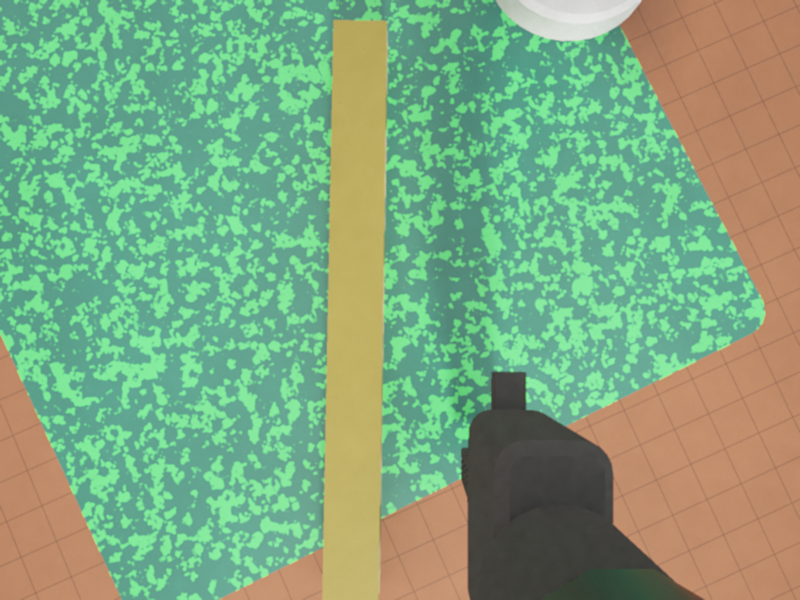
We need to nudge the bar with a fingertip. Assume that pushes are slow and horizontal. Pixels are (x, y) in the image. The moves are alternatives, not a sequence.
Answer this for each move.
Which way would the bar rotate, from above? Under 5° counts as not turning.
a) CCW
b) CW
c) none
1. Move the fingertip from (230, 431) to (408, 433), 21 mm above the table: a
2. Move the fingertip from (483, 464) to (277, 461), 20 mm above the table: b
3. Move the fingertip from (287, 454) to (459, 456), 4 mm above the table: a
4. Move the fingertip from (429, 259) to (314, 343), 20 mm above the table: c
